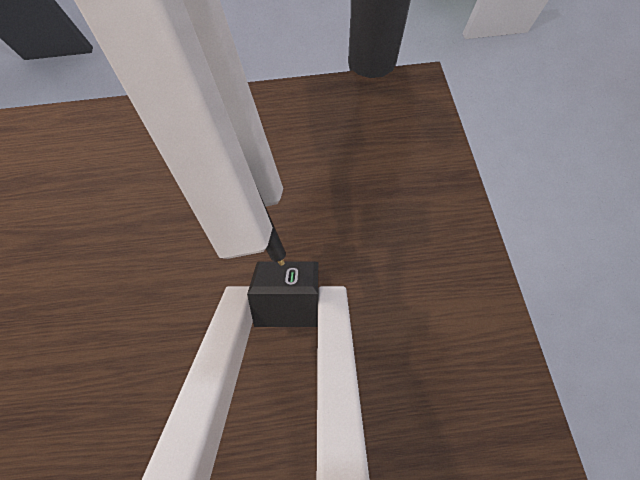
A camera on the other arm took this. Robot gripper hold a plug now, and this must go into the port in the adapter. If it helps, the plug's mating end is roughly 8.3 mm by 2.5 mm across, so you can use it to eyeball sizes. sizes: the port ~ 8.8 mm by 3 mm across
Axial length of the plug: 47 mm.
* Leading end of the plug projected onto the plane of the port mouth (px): (281, 275)
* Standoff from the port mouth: 9.8 mm
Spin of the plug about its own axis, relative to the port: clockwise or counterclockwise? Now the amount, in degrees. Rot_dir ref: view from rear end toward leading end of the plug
Counterclockwise, 28°
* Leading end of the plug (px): (279, 258)
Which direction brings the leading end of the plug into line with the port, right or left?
Right
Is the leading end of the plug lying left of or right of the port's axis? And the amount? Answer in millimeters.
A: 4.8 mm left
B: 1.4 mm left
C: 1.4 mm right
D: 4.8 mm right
A
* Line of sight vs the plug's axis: 40°
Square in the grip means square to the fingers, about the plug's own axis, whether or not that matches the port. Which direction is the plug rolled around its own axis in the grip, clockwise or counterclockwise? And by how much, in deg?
Counterclockwise, 26°
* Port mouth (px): (291, 275)
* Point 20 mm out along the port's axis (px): (289, 239)
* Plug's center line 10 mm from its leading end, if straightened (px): (277, 239)
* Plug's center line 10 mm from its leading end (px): (272, 244)
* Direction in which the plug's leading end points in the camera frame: [0.17, 0.63, 0.76]
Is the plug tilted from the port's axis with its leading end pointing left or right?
Right
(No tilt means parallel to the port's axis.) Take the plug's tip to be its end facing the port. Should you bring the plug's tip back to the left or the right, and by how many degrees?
The left, 12°
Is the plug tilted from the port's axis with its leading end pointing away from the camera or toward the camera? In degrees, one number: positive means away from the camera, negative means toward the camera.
14
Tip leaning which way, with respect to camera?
Away from the camera.
